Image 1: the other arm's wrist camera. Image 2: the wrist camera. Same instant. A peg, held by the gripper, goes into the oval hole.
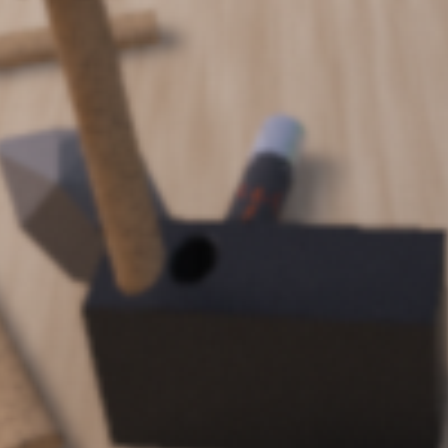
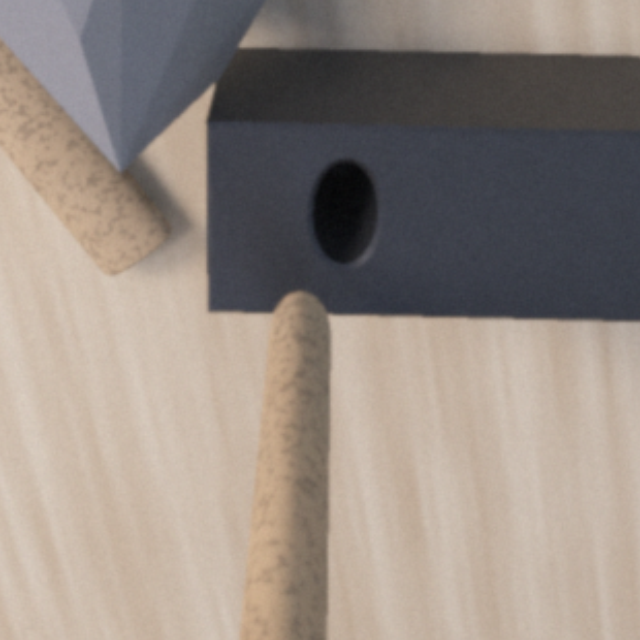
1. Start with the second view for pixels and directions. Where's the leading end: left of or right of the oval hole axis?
left

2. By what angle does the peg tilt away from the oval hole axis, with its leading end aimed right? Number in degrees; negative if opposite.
2

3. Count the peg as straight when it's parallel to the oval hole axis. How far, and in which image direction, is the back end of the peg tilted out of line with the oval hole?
2° to the left

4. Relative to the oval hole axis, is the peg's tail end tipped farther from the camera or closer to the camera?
farther

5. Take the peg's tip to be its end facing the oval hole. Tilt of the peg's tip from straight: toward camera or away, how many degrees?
Toward, 4°

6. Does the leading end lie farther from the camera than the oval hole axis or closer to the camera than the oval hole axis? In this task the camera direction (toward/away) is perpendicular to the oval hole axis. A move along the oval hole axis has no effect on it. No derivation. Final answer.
farther

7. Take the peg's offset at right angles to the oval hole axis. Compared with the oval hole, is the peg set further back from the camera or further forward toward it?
Further back

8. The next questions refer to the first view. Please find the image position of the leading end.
[141, 268]

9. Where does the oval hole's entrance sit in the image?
[193, 257]

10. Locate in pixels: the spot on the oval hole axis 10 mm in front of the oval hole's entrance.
[188, 222]

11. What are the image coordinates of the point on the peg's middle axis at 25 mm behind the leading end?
[119, 178]

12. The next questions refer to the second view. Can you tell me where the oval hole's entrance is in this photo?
[345, 215]

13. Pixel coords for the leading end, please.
[300, 336]

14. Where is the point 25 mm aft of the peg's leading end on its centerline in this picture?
[294, 435]

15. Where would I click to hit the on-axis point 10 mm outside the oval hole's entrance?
[347, 241]

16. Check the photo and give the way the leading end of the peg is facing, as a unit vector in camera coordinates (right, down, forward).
[0.04, -0.42, 0.91]

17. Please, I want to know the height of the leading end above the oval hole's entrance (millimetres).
10.0

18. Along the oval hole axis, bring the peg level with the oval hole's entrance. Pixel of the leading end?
[300, 306]

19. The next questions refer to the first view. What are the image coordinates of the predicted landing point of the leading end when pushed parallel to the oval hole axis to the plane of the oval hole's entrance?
[148, 303]

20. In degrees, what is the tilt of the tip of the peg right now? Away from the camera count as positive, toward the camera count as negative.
+3°

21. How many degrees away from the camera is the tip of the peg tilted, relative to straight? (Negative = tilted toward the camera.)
3°
